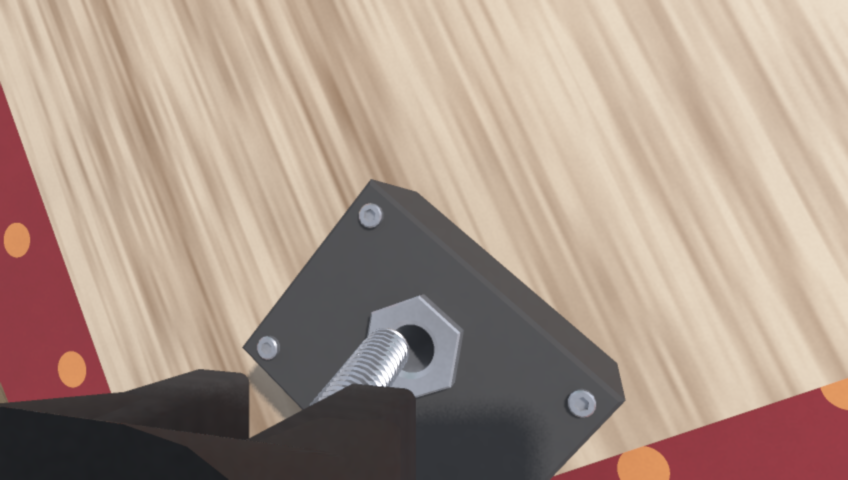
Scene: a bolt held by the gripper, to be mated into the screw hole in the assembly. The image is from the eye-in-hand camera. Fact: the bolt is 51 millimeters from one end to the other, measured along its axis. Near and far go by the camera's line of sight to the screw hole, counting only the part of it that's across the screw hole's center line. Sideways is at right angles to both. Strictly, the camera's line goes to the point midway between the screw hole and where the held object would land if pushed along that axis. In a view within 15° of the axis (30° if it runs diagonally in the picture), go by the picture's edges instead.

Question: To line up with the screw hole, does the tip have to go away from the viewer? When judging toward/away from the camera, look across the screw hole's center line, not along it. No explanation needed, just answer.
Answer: yes

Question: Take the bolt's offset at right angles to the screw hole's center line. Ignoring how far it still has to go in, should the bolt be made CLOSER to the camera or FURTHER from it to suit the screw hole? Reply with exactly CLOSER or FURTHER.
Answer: FURTHER

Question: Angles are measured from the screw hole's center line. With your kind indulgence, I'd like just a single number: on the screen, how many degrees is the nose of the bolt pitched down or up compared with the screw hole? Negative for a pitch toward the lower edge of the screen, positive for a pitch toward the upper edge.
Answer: +13°

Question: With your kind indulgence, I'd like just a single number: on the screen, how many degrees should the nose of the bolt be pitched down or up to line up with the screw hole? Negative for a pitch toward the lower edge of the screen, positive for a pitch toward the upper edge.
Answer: -13°

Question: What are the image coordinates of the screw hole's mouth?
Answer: (409, 349)

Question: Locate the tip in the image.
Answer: (387, 348)

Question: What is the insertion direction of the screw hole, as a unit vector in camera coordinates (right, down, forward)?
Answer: [0.28, 0.00, 0.96]

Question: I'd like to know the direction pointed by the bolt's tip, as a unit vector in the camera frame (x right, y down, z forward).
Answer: [0.25, -0.24, 0.94]

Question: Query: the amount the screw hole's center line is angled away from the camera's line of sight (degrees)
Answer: 21°

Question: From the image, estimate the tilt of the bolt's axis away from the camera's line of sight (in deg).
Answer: 31°

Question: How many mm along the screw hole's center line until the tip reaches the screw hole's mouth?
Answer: 15.0 mm

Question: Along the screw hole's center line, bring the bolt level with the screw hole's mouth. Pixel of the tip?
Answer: (414, 334)

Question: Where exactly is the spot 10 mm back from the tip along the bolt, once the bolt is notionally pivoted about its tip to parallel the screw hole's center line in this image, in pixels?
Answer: (365, 360)

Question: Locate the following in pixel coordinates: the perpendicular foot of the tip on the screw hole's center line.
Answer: (382, 365)

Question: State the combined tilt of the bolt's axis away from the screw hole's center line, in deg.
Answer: 14°
